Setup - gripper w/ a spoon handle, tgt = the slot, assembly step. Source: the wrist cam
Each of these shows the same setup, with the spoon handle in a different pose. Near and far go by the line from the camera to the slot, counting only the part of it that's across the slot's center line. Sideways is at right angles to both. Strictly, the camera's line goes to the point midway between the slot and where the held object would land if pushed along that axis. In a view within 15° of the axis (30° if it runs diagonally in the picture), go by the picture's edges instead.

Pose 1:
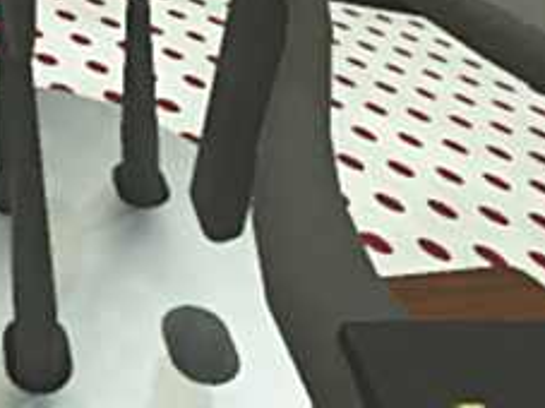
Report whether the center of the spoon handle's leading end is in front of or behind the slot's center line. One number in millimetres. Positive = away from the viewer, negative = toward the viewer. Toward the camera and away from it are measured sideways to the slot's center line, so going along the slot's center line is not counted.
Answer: 2
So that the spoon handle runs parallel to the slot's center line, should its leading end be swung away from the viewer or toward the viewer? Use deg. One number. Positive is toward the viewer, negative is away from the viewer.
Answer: 8.8
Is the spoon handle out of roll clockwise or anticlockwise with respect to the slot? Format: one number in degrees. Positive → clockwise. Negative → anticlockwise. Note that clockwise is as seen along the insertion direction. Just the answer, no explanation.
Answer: -1.1
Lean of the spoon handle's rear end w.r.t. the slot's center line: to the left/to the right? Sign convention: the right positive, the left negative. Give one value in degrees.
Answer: 8.4
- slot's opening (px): [199, 343]
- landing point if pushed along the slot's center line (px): [210, 338]

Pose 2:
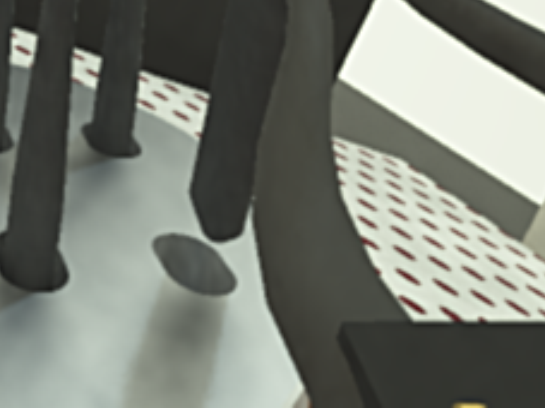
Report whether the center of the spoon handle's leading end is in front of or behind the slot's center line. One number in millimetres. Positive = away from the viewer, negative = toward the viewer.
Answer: 1
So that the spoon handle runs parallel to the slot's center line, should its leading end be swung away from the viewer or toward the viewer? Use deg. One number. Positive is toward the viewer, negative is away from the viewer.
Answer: 18.8
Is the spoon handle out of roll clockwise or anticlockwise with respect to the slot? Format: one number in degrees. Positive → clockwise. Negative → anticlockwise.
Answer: 4.2
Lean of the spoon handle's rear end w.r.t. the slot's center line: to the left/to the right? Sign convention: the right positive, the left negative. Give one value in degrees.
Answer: 3.1
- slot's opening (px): [193, 262]
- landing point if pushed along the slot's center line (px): [206, 263]

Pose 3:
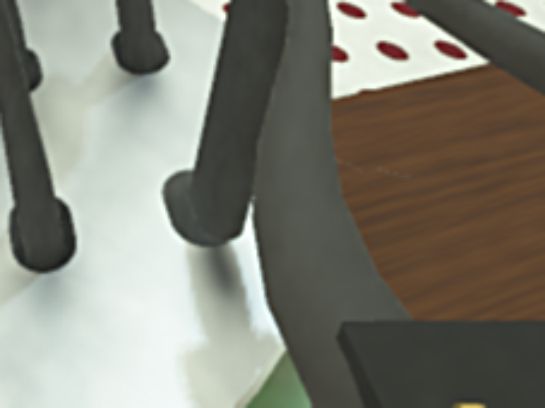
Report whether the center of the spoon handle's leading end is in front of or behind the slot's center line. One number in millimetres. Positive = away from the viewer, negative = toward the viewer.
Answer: -7
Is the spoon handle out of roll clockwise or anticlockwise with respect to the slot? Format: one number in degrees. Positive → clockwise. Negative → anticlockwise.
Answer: 0.0
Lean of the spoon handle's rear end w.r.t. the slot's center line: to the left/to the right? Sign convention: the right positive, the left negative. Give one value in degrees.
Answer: 12.4
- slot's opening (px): [199, 206]
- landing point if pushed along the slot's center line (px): [213, 239]

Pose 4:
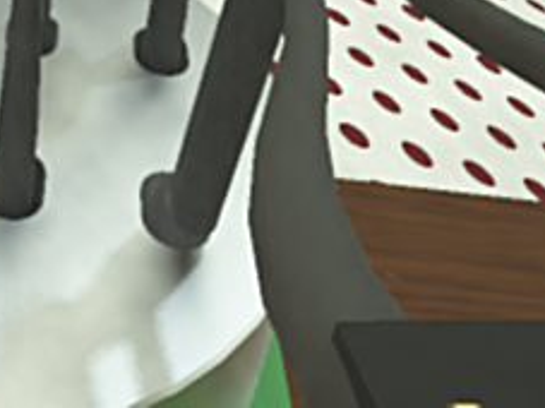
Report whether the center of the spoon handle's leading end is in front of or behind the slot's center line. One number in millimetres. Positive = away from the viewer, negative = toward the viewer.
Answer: -4
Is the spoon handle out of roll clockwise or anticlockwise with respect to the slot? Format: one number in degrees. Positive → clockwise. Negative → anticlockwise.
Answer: -0.4
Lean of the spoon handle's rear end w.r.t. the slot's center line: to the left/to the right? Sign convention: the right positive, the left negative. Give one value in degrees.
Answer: 3.5
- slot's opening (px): [174, 208]
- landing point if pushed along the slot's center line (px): [186, 228]

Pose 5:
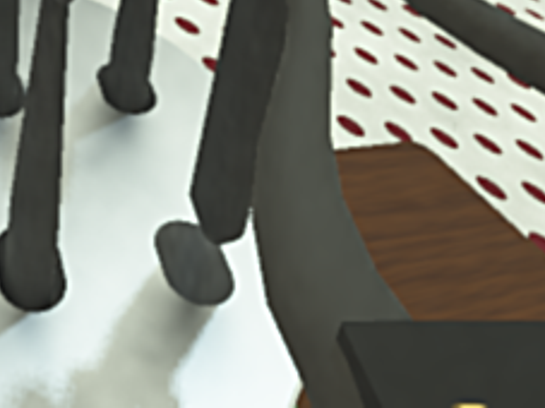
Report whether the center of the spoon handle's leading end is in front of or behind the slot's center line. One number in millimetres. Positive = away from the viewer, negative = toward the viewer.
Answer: 1
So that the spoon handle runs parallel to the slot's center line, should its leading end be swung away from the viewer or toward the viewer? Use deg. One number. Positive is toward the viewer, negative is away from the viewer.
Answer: -0.1
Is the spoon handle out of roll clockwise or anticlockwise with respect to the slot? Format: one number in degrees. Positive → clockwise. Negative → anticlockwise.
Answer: 0.0
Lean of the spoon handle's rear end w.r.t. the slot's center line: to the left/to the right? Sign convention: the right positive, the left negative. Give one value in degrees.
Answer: 0.0
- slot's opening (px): [193, 260]
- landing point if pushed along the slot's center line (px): [205, 258]

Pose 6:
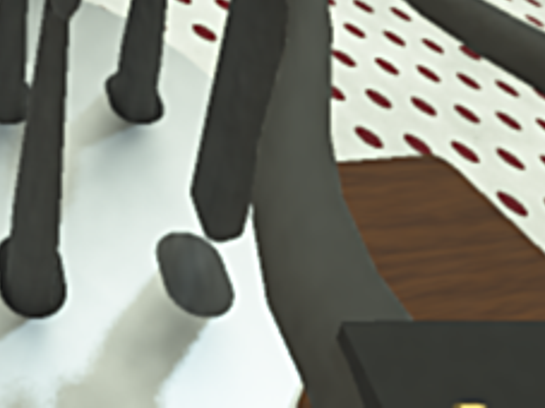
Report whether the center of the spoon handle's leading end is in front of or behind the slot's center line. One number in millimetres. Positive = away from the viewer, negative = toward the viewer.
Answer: 2
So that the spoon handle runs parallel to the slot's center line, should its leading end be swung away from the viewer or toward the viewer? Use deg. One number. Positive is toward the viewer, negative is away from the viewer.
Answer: 0.0
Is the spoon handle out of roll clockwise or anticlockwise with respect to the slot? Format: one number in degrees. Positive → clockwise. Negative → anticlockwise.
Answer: 0.0
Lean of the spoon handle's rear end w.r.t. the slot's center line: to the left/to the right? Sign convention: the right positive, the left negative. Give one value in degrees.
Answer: -0.1
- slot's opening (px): [194, 272]
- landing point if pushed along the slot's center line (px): [202, 267]

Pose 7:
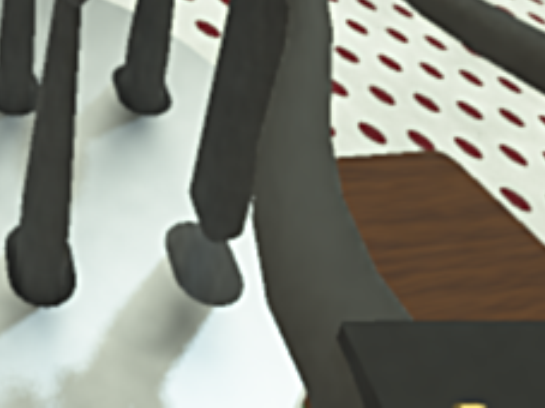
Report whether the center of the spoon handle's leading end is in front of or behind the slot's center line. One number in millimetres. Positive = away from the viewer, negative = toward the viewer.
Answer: 0
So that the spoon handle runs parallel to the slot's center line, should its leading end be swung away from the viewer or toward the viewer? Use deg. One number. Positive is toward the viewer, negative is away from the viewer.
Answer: 0.0
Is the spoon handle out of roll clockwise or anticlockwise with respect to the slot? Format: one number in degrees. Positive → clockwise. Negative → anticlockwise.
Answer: 0.0
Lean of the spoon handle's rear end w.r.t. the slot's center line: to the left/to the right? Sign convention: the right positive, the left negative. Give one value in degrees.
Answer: 0.0
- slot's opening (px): [203, 261]
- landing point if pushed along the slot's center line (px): [203, 261]

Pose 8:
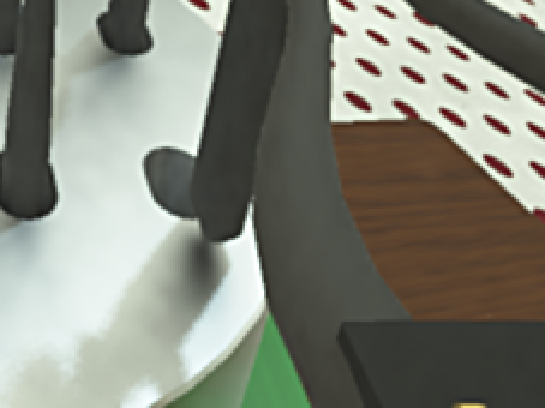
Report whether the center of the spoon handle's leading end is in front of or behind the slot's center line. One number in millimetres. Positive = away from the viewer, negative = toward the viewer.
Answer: -10
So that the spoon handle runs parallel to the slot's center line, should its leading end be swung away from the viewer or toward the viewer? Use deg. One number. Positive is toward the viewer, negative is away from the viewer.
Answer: 0.0
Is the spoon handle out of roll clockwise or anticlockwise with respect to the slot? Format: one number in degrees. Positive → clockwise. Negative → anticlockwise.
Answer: 0.0
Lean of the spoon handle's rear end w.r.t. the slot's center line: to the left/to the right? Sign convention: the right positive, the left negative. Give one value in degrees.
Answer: 0.0
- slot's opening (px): [178, 181]
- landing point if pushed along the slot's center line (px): [209, 236]
